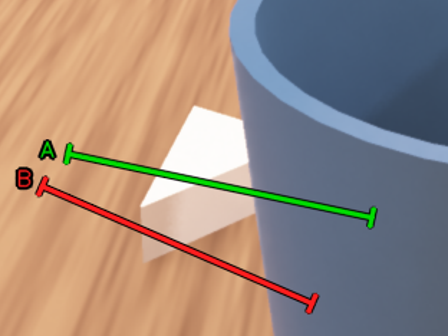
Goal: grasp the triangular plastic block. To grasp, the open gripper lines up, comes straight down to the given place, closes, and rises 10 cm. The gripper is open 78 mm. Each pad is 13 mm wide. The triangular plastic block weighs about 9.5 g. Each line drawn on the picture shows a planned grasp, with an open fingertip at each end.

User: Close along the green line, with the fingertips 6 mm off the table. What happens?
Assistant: It's held firmly, and lifts cleanly.
